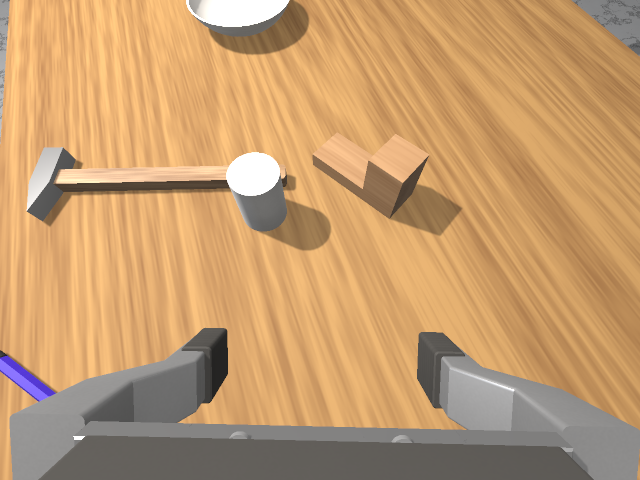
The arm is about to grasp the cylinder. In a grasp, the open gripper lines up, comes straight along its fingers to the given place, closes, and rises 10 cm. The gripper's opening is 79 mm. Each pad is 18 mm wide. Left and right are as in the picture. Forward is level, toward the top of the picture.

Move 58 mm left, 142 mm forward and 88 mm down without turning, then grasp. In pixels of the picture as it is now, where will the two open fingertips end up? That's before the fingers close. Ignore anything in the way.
[207, 189] and [300, 190]

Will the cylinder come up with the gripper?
Yes.

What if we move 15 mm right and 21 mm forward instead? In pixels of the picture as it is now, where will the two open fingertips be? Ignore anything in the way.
[267, 302] and [445, 306]

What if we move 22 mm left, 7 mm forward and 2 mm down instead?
[181, 335] and [363, 339]

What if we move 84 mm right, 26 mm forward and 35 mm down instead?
[402, 310] and [547, 313]

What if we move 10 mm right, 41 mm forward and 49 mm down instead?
[273, 290] and [403, 293]

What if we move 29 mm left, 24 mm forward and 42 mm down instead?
[201, 317] and [341, 320]

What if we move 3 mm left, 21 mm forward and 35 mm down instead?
[243, 320] and [389, 323]

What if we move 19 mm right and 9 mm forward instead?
[275, 330] and [459, 334]

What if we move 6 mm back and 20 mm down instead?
[237, 371] and [407, 374]
